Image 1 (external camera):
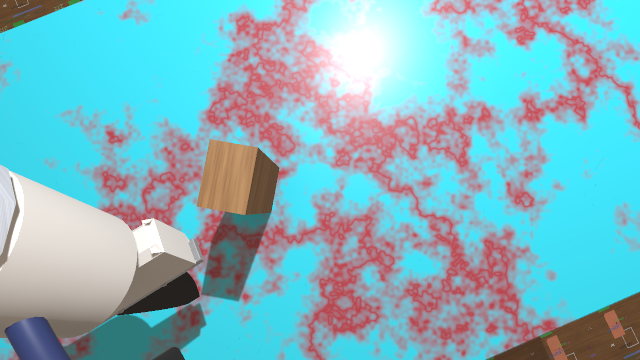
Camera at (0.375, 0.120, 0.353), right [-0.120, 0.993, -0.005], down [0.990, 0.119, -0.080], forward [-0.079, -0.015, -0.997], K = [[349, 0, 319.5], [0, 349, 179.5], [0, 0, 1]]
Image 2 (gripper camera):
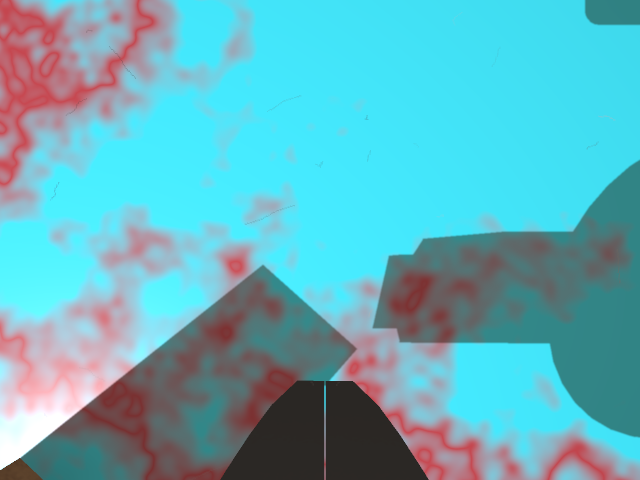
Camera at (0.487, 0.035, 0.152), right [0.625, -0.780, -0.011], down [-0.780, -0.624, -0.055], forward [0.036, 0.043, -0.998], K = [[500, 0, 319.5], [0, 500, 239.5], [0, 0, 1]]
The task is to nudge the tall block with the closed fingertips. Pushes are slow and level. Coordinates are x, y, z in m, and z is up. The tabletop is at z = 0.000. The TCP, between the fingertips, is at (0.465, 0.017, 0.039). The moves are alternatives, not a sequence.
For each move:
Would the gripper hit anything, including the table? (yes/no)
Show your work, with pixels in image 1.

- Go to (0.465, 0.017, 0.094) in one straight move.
Path of the gripper's tip: (192, 295) to (164, 315)
Height above the table: 0.039 m to 0.094 m
Nothing is in the way.
Answer: no

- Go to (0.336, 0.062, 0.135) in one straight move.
Path of the gripper's tip: (192, 295) to (237, 136)
Height above the table: 0.039 m to 0.135 m
After 0.031 m, the body of the gripper hits the tall block at (200, 206).
Answer: yes
